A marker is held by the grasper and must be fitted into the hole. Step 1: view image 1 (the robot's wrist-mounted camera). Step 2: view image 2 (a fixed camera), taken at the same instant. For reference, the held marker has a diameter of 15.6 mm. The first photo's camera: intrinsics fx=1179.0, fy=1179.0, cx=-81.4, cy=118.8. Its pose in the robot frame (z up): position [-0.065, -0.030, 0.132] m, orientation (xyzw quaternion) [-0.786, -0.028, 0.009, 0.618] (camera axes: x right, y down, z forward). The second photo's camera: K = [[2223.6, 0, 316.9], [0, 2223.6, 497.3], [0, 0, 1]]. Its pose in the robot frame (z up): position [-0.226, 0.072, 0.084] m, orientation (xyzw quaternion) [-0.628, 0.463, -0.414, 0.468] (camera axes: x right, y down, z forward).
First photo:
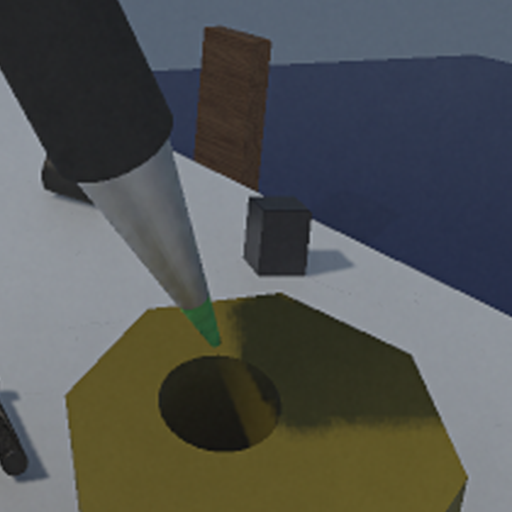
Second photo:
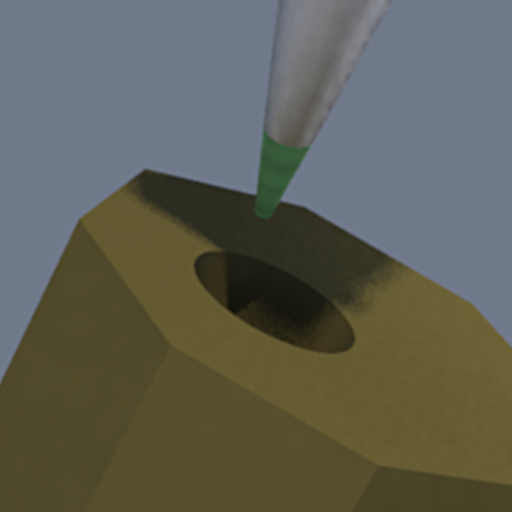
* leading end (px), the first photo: [215, 342]
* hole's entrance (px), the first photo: [219, 402]
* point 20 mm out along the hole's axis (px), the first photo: [219, 302]
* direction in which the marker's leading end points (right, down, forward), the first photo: [0.46, 0.75, 0.47]
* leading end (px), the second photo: [262, 212]
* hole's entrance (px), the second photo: [275, 301]
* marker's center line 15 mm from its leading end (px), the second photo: [306, 77]
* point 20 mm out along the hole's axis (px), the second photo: [376, 112]
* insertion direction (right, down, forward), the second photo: [-0.45, 0.79, 0.42]
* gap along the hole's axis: 0.65 cm
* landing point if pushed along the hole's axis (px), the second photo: [231, 273]
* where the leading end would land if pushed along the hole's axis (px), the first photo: [215, 373]
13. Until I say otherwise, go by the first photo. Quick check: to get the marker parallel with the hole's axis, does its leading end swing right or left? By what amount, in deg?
19° left
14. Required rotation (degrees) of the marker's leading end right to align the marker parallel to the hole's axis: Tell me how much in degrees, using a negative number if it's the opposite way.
-19
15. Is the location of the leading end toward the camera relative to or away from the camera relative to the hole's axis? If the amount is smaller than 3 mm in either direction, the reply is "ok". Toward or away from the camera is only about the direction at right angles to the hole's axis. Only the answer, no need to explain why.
away
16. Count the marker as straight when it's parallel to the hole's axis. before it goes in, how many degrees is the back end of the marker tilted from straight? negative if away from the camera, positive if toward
-2°
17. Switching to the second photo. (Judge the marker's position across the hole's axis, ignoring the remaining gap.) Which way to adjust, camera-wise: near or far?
Near.
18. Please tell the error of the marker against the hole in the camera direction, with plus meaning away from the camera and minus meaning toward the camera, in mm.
+1.1 mm
